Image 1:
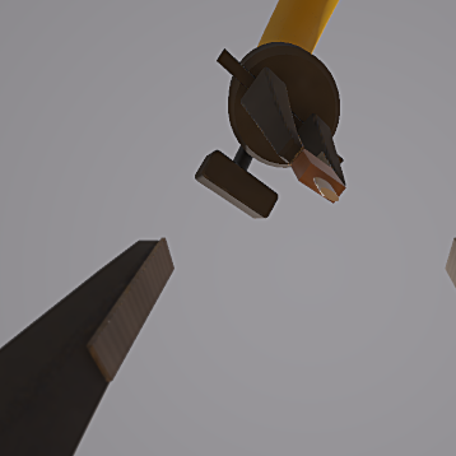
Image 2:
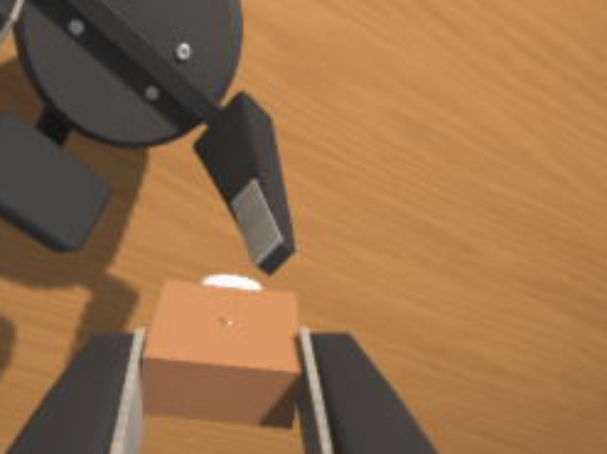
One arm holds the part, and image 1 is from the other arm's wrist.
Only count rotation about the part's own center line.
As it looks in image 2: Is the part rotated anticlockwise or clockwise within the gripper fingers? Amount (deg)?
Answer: clockwise, 5°

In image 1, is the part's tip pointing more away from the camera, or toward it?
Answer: toward
